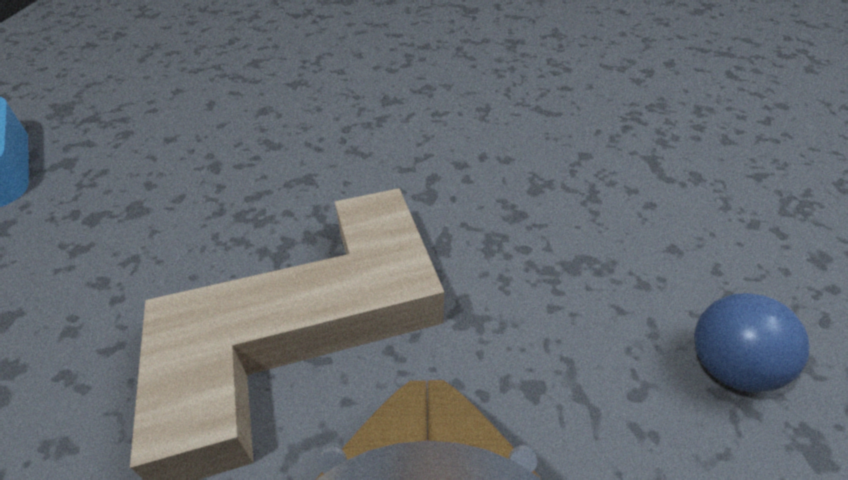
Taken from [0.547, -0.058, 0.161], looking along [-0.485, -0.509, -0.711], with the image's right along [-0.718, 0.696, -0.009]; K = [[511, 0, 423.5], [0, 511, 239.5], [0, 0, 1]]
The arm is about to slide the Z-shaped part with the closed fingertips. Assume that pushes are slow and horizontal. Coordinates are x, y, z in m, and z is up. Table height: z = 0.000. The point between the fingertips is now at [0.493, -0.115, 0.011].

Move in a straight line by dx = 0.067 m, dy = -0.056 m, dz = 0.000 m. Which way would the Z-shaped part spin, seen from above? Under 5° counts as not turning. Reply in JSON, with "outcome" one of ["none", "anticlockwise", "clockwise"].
{"outcome": "clockwise"}

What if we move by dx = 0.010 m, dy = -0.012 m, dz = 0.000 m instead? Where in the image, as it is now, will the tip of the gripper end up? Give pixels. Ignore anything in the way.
[380, 389]

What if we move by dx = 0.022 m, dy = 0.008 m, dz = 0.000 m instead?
[391, 463]

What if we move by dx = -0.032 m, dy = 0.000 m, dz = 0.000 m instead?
[493, 334]
